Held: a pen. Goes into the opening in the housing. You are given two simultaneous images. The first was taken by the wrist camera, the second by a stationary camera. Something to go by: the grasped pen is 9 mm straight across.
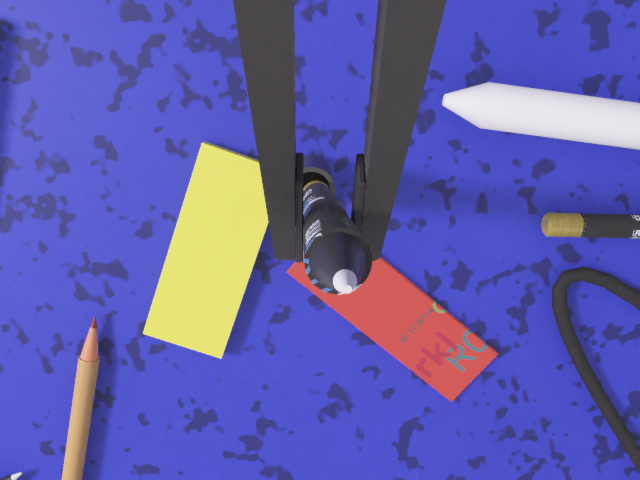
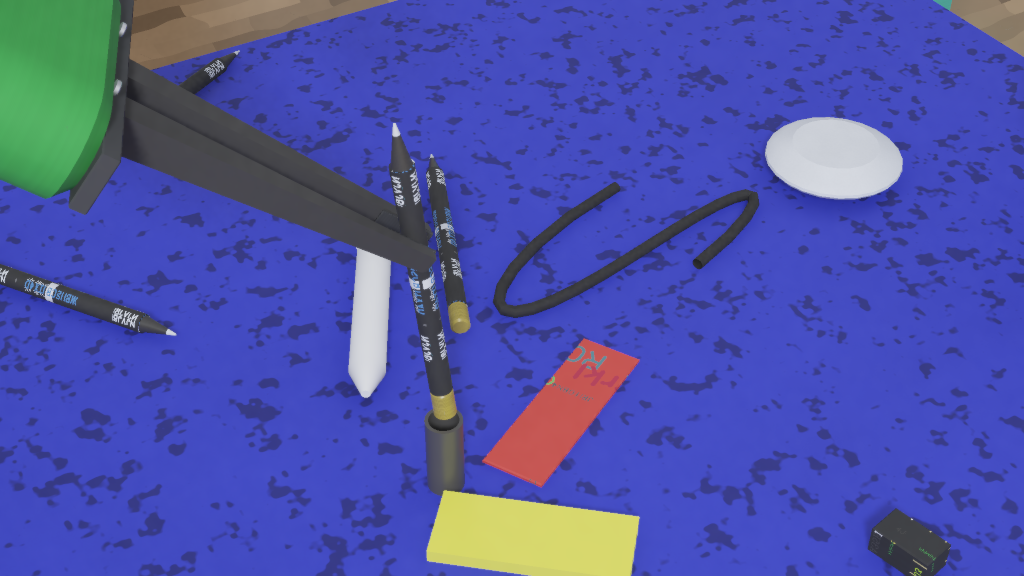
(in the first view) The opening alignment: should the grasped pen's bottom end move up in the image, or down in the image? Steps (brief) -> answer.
Leading end at (316, 194), opening at (311, 190)
Gap along the axis ≈ 1.9 mm
Pushed straight in, it lands at (316, 193)
Its miss has a component of 3.0 px down in the image
Scale that way ≈ 3.13 px/mm
Offset = 3.0 / 3.13 = 1.0 mm
Answer: Up
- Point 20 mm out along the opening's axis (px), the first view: (311, 202)
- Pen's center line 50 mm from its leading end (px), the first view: (321, 210)
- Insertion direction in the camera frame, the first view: [-0.02, -0.24, 0.97]
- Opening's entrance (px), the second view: (443, 419)
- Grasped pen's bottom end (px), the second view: (445, 413)
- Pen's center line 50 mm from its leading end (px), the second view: (428, 315)
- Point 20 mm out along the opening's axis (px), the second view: (442, 381)
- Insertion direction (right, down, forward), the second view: [0.00, 0.77, 0.64]
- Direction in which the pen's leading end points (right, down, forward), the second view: [0.10, 0.76, 0.64]
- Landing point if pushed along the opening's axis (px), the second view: (445, 416)
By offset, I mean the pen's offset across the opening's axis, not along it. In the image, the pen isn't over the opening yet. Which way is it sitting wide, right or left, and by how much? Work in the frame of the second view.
Right, 0.8 mm
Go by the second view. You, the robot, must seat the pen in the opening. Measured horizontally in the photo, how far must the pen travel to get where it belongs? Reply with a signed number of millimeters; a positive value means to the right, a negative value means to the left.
-0.8 mm
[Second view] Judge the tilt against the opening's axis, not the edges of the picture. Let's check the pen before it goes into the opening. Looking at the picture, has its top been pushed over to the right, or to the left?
Left
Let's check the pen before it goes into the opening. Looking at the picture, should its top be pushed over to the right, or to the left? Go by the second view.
Right
